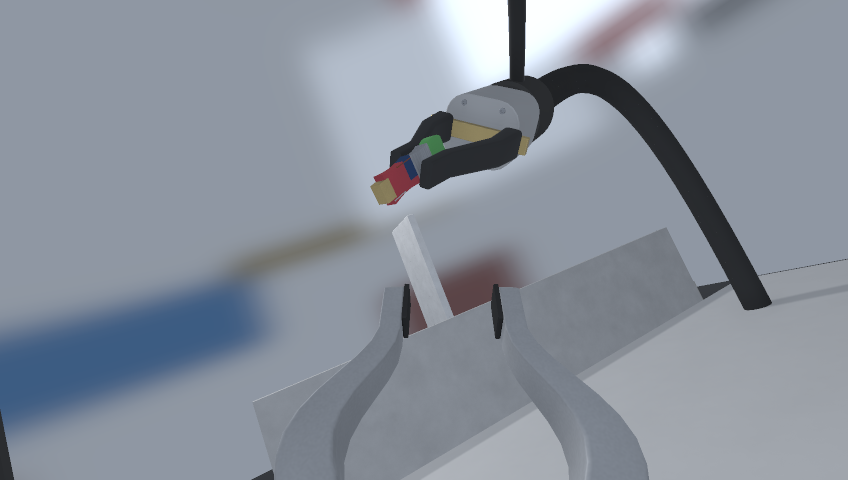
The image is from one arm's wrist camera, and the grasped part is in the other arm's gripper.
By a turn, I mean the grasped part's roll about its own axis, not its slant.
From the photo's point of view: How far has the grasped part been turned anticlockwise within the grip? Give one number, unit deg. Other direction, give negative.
28
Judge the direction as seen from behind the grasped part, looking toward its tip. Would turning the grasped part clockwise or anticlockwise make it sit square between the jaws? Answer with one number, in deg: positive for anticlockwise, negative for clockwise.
28
